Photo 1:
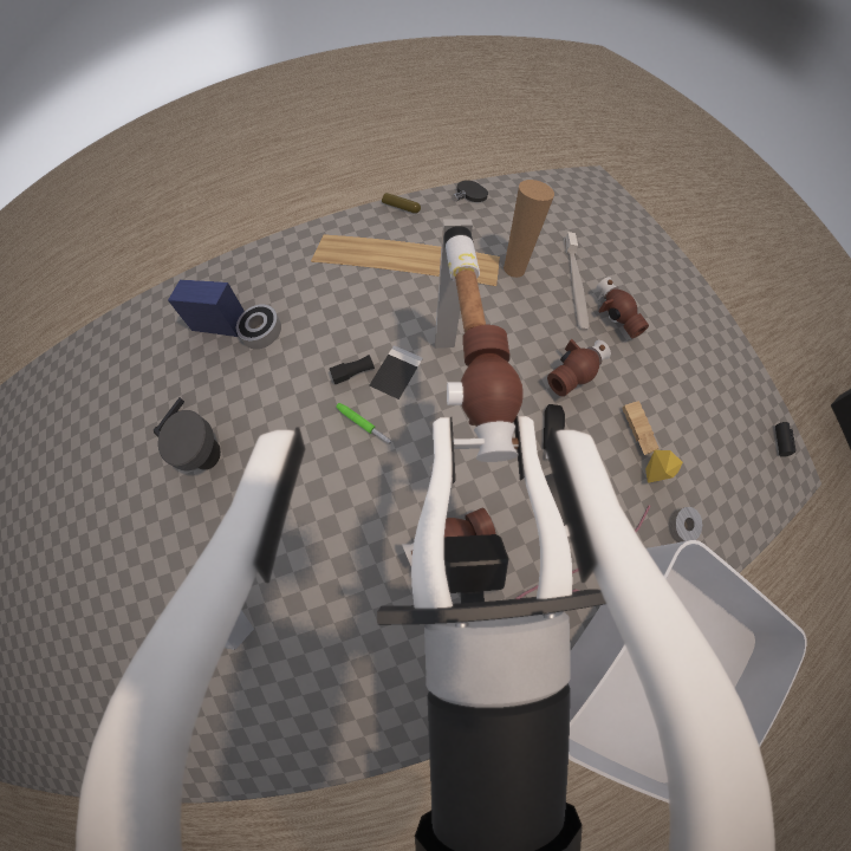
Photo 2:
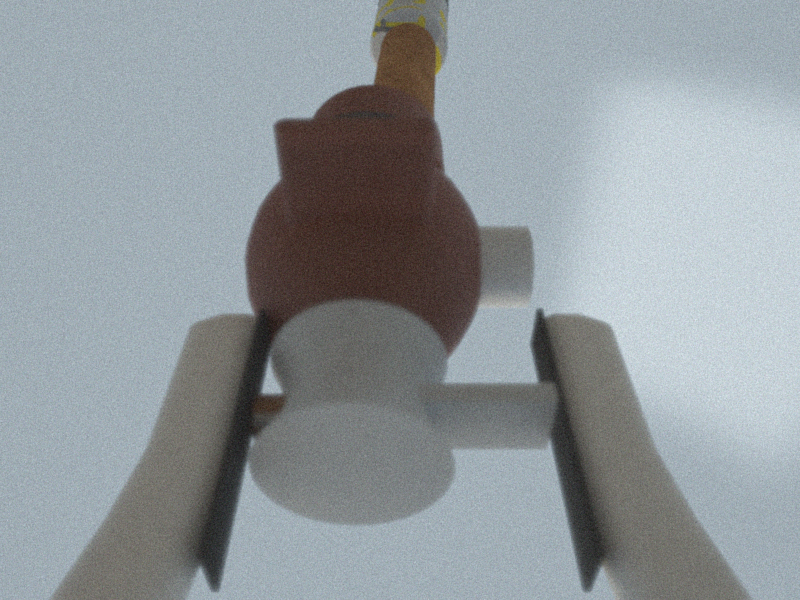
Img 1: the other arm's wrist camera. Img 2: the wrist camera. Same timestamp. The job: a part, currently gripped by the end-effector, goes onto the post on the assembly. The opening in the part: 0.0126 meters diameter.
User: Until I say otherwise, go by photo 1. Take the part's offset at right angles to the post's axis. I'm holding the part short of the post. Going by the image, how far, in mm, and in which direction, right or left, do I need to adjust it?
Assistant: 4.0 mm, left
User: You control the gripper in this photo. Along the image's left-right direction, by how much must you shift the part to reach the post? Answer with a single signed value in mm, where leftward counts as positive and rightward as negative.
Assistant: +4.0 mm
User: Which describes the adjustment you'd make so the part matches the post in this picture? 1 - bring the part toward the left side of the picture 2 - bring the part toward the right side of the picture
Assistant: 1
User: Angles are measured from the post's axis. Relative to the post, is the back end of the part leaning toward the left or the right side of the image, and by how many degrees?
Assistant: Toward the left side, 3 degrees
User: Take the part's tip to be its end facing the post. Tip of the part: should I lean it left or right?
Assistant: Left.
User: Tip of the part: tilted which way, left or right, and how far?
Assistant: 3° to the right
